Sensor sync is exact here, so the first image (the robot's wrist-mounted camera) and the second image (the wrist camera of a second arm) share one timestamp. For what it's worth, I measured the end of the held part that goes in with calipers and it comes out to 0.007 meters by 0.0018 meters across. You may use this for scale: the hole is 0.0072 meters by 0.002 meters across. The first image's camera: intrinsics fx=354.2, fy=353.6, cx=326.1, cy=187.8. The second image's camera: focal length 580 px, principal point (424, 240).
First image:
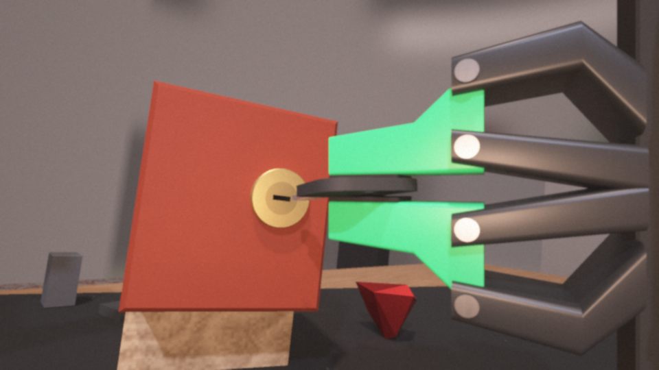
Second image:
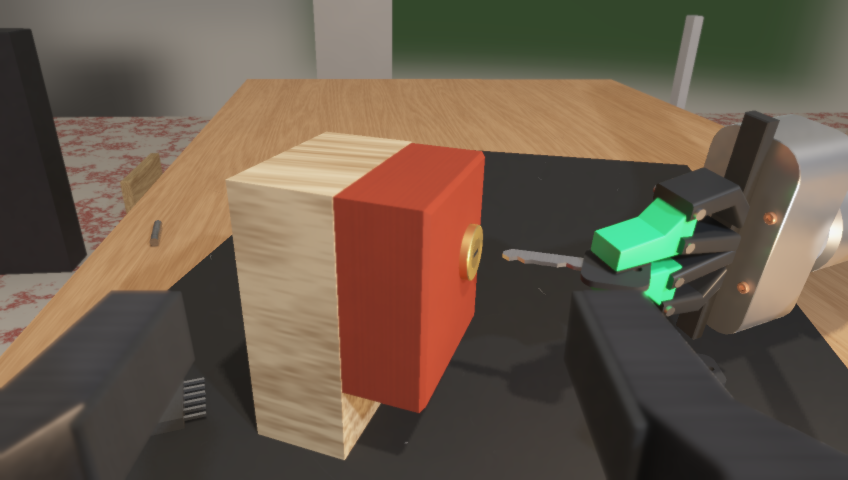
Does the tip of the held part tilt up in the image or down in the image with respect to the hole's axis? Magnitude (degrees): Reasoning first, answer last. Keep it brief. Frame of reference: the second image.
Tip at (503, 254)
50 mm back along its center line: (630, 270)
If it were straight, that would be at (629, 275)
The difference has a component of 4.9 px up in the image
At about 2.58 px/mm, that's 4.9 / 2.58 = 1.9 mm
Its back end leans asin(1.9 / 50) = 2° that way, so its tip points down in the image
Answer: 2 degrees down
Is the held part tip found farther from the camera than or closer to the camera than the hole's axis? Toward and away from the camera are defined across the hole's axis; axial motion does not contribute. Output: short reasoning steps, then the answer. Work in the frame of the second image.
The second image: tip at (503, 254), hole at (475, 253)
The first image: tip at (297, 198), hole at (281, 198)
Let g be the gap along the axis, d the offset away from the second image's camera, and s the offset downward in the second image
s ≈ -1.4 mm
In the second image it looks 11.2 mm out along the axis: 0.98 g + 0.21 d = 11.2
In the first image it looks 5.8 mm out along the axis: 0.27 g + 0.78 d - 0.56 s = 5.8
Solving: g = 10.9 mm, d = 2.7 mm
Answer: farther
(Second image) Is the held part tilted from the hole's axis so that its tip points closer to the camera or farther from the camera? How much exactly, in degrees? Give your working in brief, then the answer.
If it were straight, the held part would be seen about 81° from end-on
It's seen about 79° from end-on
Its back end leans 81 - 79 = 2° closer to the camera, so its tip points farther from the camera
Answer: 2 degrees farther
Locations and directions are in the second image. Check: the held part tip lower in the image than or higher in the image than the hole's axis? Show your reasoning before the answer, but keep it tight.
Tip at (503, 254), hole at (475, 253)
Gap along the axis ≈ 10.9 mm
Pushed straight in, it lands at (477, 249)
Its miss has a component of 3.5 px up in the image
Scale that way ≈ 2.4 px/mm
Offset = 3.5 / 2.4 = 1.5 mm
Answer: higher
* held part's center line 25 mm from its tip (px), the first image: (324, 193)
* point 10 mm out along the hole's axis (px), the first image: (289, 197)
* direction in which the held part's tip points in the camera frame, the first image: [-0.39, 0.08, 0.92]
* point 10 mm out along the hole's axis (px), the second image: (499, 257)
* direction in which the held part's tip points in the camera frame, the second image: [-0.94, -0.12, 0.32]
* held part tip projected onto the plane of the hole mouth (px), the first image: (289, 198)
